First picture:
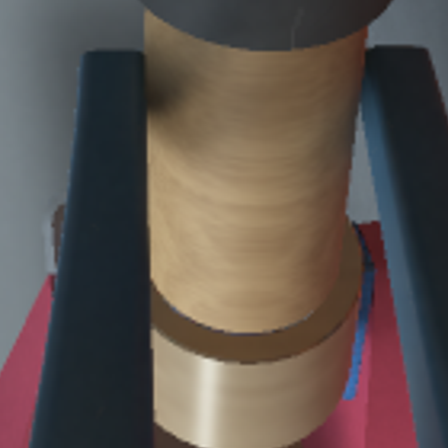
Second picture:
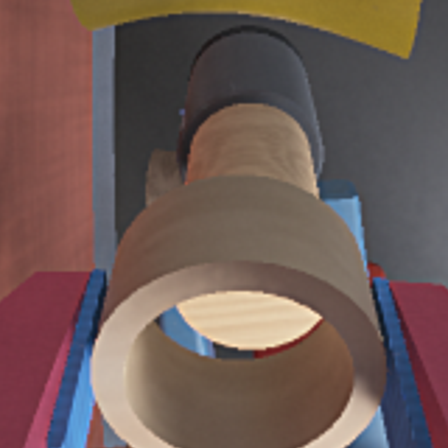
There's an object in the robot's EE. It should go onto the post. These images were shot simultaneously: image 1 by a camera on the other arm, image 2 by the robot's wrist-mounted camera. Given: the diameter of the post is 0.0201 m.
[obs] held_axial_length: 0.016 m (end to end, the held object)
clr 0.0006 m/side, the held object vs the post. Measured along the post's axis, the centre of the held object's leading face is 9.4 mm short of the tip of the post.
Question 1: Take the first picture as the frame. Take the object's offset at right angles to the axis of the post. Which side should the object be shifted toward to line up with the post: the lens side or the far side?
the lens side
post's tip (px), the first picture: (241, 246)
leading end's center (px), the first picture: (240, 251)
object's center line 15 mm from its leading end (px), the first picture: (234, 337)
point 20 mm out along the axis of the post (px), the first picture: (234, 368)
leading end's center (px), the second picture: (238, 286)
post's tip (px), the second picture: (253, 287)
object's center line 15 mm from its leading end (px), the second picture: (238, 380)
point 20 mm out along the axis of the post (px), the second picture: (256, 400)
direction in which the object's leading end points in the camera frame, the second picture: [-0.04, -0.69, 0.72]
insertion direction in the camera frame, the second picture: [-0.04, -0.69, 0.72]
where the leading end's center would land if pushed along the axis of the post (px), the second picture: (238, 240)
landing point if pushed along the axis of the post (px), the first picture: (243, 192)
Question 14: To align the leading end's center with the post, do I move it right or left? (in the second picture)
right
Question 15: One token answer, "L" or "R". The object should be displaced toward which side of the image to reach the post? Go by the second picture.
R
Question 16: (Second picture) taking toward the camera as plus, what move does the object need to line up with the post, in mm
-7 mm
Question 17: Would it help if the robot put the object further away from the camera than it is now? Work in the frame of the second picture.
Yes
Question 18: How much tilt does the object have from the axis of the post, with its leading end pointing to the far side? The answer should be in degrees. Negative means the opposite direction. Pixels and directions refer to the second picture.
0.0
